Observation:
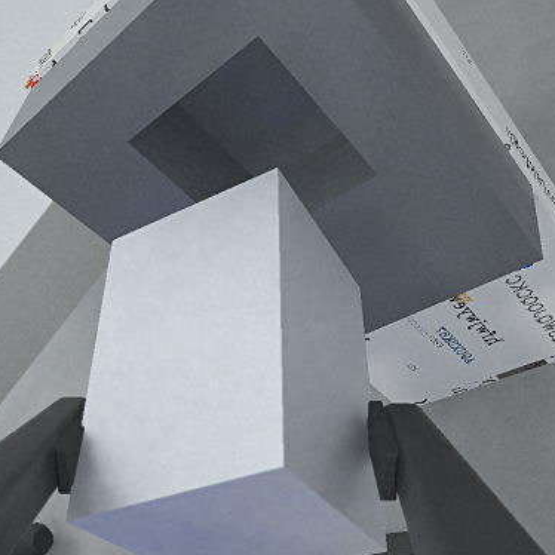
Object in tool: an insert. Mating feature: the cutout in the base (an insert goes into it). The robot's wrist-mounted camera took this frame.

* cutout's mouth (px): [252, 158]
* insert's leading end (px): [241, 265]
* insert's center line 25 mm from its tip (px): [239, 377]
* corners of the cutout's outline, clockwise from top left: [127, 141], [258, 35], [377, 174], [247, 249]
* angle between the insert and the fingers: 38 degrees
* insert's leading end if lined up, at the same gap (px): [236, 230]
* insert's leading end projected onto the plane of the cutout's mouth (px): [256, 193]
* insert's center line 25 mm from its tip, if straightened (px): [219, 373]

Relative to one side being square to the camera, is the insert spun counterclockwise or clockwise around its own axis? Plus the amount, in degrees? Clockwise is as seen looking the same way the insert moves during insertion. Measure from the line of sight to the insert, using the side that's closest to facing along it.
32 degrees counterclockwise

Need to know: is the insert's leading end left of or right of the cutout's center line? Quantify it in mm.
2 mm right

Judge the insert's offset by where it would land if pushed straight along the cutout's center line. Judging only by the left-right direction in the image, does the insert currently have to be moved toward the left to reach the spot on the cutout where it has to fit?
Yes

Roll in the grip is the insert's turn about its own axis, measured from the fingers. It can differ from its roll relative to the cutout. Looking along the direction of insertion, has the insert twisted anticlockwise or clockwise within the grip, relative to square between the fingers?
anticlockwise

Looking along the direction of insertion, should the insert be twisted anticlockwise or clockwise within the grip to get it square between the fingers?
clockwise

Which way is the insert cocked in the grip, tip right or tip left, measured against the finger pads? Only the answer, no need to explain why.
left

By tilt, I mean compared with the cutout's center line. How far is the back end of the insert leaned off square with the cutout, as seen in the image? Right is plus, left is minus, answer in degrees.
8°

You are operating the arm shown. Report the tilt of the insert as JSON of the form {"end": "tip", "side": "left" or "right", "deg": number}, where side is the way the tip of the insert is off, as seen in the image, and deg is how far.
{"end": "tip", "side": "left", "deg": 8}

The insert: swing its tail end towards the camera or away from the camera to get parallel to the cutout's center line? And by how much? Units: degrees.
1 degree towards

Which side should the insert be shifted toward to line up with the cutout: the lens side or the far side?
the lens side

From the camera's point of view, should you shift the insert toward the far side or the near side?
The near side

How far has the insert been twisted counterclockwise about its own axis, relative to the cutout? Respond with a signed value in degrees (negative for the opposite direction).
-13

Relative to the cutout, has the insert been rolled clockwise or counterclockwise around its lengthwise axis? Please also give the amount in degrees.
13 degrees clockwise
